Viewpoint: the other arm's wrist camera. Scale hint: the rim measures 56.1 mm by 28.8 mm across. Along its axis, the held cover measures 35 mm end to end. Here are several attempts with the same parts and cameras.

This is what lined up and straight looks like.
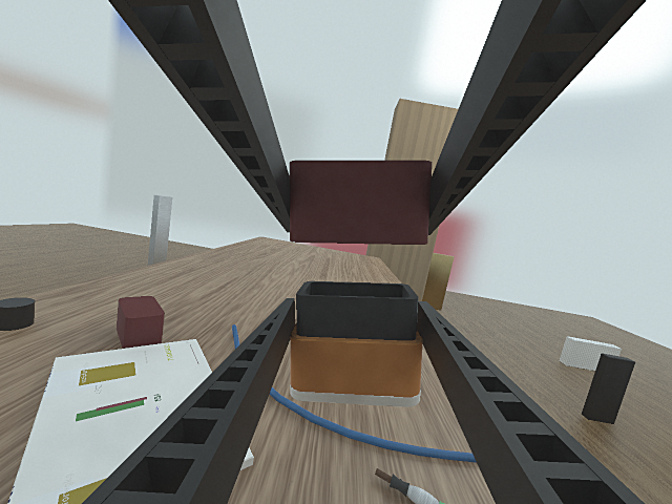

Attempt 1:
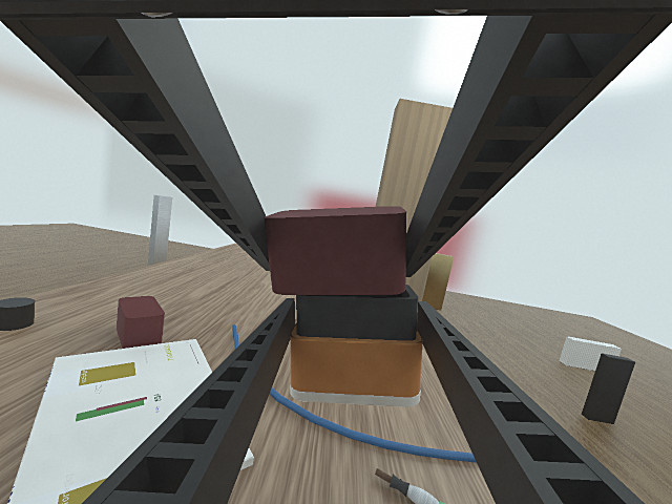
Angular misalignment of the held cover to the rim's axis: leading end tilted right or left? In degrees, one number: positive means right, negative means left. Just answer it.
3
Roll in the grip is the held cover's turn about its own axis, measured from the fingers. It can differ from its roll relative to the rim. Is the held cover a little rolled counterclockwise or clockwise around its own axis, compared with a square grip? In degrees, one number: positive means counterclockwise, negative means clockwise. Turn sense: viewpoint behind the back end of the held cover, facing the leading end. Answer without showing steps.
-3
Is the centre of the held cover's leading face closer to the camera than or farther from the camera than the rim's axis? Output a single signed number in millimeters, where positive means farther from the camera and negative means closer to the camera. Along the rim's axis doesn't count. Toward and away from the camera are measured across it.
-0.5
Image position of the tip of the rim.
[356, 289]
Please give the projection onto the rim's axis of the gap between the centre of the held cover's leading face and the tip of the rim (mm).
3.8 mm

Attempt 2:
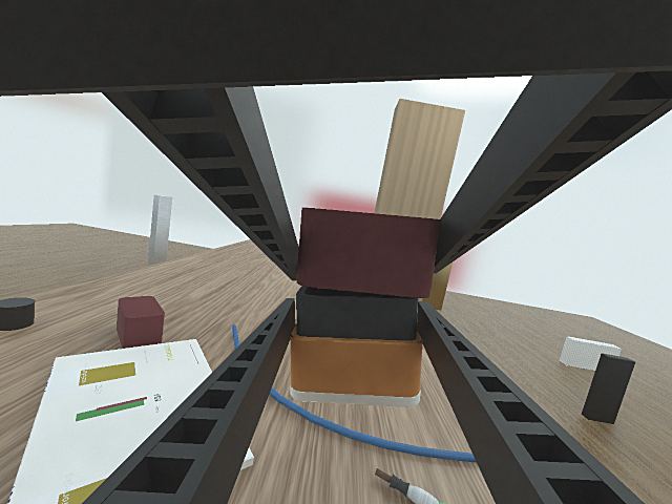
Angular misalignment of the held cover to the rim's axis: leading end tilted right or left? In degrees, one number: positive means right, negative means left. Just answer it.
-4
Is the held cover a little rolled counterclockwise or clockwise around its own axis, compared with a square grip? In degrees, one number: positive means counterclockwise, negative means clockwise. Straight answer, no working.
-5
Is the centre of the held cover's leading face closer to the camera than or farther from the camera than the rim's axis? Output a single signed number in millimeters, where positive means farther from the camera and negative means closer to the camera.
0.4
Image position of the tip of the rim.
[356, 289]
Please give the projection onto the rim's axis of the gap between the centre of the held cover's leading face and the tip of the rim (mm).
2.8 mm

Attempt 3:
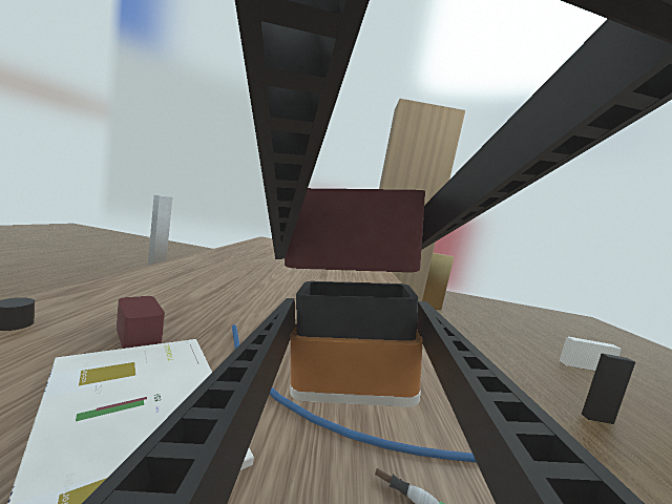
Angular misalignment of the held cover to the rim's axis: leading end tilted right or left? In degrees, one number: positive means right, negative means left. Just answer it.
0
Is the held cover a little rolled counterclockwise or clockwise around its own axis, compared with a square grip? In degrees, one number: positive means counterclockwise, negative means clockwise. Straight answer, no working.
-23
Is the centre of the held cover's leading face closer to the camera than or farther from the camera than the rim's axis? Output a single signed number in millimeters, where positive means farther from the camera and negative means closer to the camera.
0.0
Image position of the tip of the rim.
[356, 289]
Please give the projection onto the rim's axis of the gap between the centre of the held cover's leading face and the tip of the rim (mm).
13.0 mm

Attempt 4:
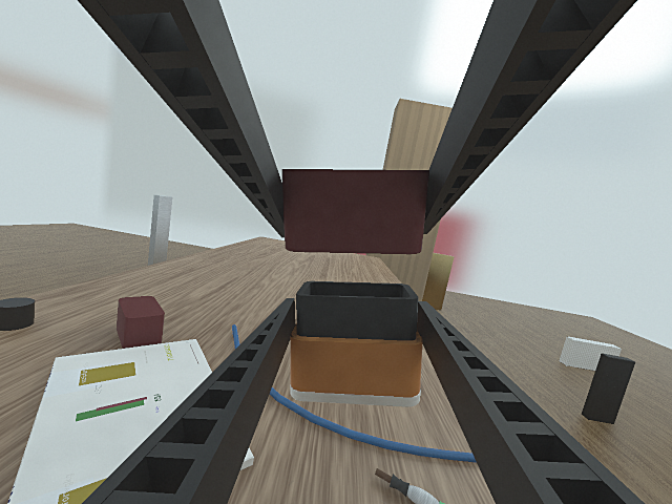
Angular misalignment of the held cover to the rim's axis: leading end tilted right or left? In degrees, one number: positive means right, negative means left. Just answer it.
0
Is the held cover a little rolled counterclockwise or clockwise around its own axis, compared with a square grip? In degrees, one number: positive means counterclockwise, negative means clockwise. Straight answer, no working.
0
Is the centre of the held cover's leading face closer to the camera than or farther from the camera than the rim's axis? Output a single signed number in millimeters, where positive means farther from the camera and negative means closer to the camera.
0.1
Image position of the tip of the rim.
[356, 289]
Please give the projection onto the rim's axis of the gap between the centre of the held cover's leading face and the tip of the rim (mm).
22.7 mm

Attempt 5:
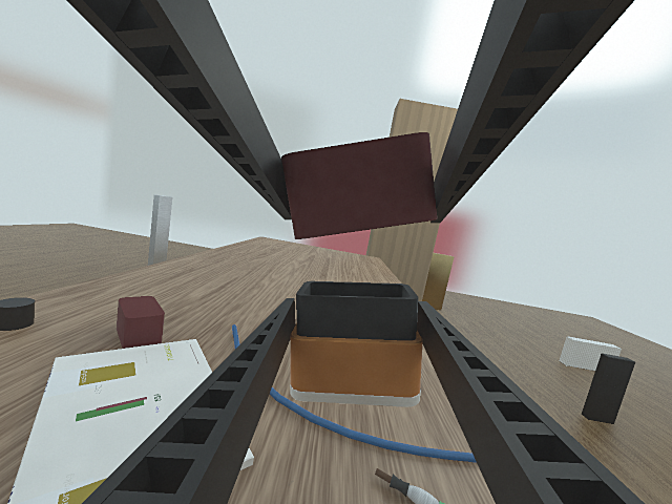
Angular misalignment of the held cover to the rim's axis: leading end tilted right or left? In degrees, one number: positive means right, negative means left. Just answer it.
9
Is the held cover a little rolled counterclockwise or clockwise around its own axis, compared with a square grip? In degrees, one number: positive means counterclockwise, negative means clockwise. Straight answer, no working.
8
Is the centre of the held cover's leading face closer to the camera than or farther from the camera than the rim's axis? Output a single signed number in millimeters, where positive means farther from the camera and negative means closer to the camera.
-4.2
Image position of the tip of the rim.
[356, 289]
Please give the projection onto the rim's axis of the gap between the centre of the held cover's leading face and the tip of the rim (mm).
30.6 mm
